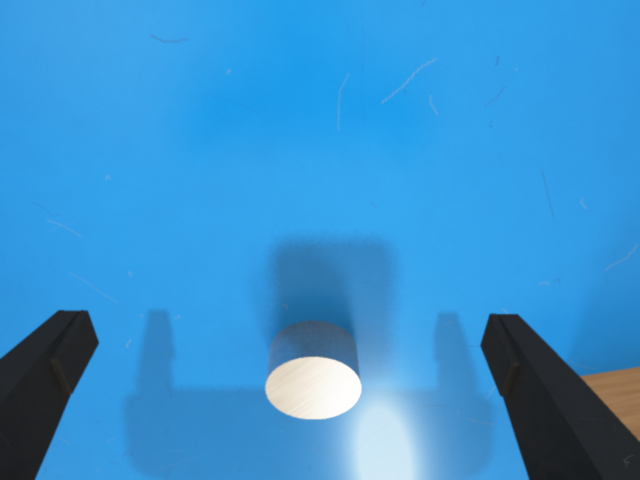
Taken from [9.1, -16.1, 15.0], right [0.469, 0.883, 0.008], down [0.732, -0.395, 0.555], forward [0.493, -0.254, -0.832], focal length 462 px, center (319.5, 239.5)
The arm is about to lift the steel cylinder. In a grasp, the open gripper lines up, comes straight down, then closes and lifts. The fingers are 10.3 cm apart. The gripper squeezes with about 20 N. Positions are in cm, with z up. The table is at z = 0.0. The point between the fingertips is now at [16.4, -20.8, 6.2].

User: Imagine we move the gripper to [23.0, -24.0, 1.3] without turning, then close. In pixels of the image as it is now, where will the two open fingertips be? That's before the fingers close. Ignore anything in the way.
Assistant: [189, 368] and [424, 369]

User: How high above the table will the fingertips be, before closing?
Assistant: 1.3 cm

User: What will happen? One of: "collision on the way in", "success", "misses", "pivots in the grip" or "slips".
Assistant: success

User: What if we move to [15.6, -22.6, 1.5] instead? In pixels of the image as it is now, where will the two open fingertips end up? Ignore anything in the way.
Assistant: [91, 233] and [387, 237]

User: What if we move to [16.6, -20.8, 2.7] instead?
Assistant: [141, 254] and [453, 257]
